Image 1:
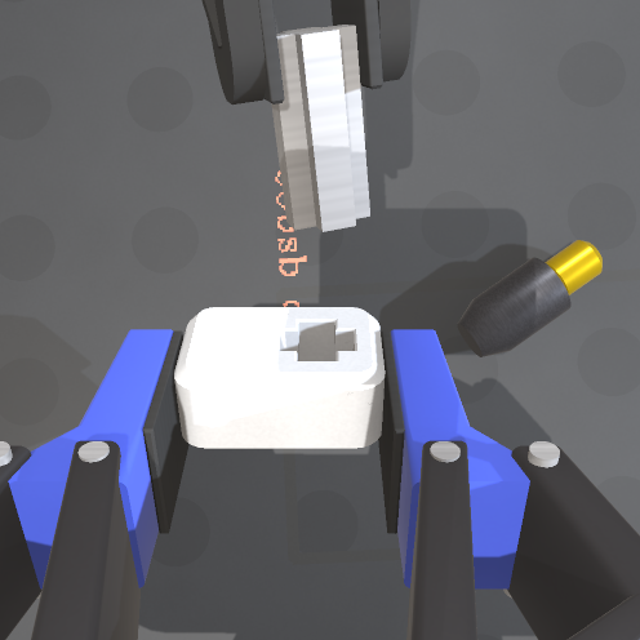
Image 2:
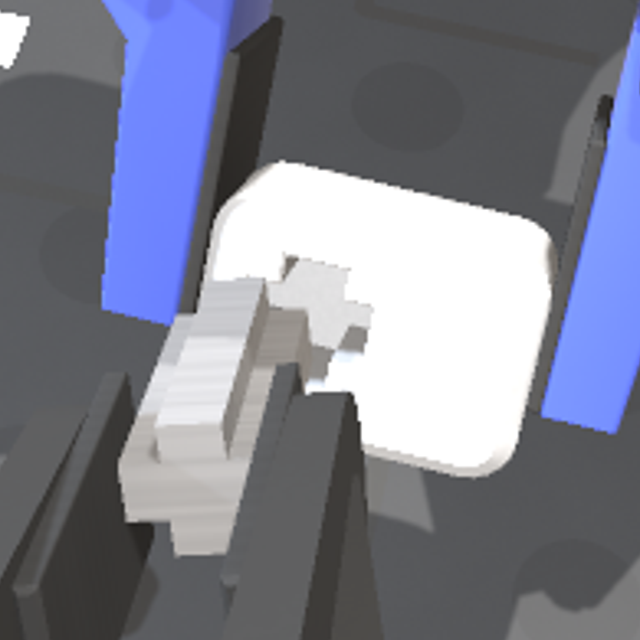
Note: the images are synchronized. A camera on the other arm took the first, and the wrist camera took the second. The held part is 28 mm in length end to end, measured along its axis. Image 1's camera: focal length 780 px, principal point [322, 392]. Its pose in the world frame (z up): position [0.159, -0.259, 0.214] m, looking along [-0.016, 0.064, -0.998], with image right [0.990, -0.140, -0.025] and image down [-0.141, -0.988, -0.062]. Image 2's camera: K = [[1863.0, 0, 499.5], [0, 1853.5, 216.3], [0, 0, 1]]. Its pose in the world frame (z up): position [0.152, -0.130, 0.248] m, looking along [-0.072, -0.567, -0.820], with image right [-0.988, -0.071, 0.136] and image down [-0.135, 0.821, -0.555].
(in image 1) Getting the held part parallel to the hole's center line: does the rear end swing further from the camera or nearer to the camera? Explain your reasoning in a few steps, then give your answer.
If it were straight, the held part would be seen about 67° from end-on
It's seen about 74° from end-on
Its rear end leans 74 - 67 = 7° further from the camera, so its tip points nearer to the camera
Answer: Nearer

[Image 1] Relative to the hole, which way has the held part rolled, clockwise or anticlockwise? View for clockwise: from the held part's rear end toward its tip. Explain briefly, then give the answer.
Across its tip, its midline runs from [290, 226] to [365, 212]
Matched to the hole, that would run from [289, 223] to [367, 215]
So it's rolled about 16° anticlockwise
Answer: Anticlockwise

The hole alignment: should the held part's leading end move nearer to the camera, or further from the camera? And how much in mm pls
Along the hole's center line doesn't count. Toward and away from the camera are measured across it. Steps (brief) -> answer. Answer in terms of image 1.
Image 1: tip at [328, 219], hole at [316, 339]
Image 2: tip at [244, 337], hole at [305, 323]
Let g be the gap along the axis, d the offset away from image 1's camera, and s the offset to the right in image 1
s ≈ 2.1 mm
In image 1 it looks 19.7 mm out along the axis: 0.85 g + 0.53 d = 19.7
In image 2 it looks 4.1 mm out along the axis: 0.36 g + 0.88 d + 0.3 s = 4.1
Solving: g = 27.8 mm, d = -7.4 mm
Answer: Further, 7.4 mm

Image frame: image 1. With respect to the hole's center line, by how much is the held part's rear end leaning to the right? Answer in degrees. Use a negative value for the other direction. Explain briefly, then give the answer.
Tip at [328, 219]
20 mm back along its center line: [314, 90]
If it were straight, that would be at [328, 93]
The difference has a component of 14.0 px to the left
At about 6.61 px/mm, that's 14.0 / 6.61 = 2.1 mm
Its rear end leans asin(2.1 / 20) = 6° that way, so its tip points to the right
Answer: -6
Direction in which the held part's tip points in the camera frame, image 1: [0.11, 0.87, 0.47]
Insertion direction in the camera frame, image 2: [0.09, -0.26, 0.96]
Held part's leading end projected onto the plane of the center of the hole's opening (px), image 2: [299, 258]
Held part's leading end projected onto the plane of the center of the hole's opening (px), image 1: [327, 360]

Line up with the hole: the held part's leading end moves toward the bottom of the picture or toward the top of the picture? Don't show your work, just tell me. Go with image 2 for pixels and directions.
Down

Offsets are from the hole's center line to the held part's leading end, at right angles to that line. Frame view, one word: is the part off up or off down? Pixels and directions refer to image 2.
up

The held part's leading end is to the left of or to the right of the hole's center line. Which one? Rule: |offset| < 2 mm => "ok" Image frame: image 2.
ok
